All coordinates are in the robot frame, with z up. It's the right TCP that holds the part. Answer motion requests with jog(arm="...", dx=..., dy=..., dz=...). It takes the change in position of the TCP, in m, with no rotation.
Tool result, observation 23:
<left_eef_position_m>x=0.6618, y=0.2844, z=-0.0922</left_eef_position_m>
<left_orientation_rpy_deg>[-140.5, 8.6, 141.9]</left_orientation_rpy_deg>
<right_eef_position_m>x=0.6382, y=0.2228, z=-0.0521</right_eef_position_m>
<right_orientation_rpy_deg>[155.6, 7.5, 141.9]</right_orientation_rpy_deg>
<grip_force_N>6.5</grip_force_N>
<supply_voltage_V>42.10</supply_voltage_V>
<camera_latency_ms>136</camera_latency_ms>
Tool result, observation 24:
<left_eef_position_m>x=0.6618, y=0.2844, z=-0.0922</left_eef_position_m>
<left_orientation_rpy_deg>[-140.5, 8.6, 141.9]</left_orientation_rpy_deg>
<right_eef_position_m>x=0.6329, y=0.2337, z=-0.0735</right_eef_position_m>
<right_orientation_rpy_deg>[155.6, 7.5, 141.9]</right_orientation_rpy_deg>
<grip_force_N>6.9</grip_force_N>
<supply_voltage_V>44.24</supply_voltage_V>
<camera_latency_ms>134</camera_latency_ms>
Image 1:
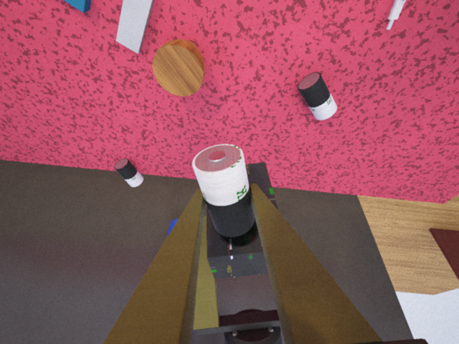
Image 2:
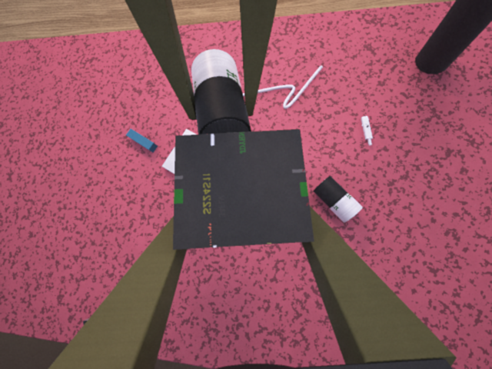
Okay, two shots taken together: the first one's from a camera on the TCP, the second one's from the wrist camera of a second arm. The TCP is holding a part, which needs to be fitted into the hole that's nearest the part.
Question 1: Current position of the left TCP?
x=0.6618, y=0.2844, z=-0.0922
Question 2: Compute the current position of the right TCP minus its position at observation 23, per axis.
x=-0.0053, y=0.0109, z=-0.0214
